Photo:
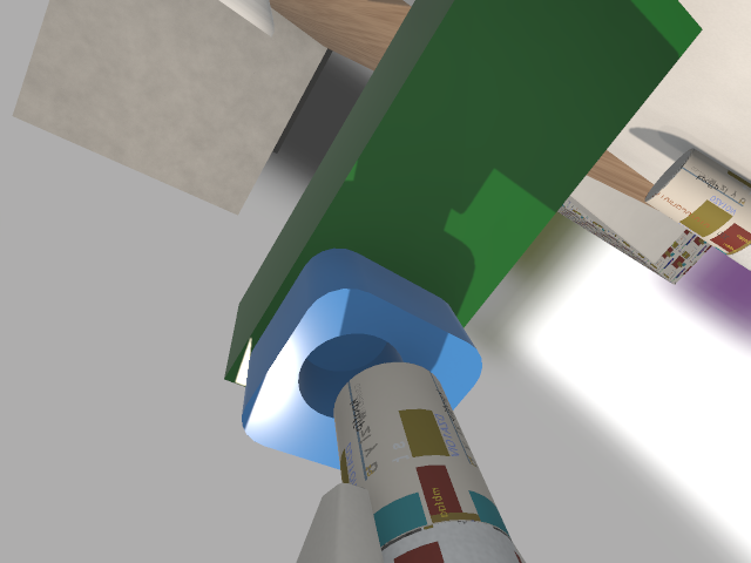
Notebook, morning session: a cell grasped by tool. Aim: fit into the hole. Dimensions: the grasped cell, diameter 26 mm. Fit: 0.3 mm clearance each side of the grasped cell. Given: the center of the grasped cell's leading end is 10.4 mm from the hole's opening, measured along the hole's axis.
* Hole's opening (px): (352, 378)
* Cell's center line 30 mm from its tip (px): (422, 523)
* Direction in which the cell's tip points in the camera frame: [-0.17, -0.47, 0.87]
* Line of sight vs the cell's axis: 44 degrees
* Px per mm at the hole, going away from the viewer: 3.2
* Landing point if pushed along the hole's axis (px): (381, 378)
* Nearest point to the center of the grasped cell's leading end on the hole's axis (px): (358, 407)
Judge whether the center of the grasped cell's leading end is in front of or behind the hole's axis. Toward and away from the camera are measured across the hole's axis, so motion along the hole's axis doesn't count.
Behind
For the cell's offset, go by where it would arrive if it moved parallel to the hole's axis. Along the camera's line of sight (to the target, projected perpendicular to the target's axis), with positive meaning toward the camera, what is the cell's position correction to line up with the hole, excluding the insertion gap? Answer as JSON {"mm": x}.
{"mm": 2.1}
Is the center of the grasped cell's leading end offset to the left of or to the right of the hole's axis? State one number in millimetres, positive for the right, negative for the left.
7.1
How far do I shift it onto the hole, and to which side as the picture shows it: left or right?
7.1 mm to the left
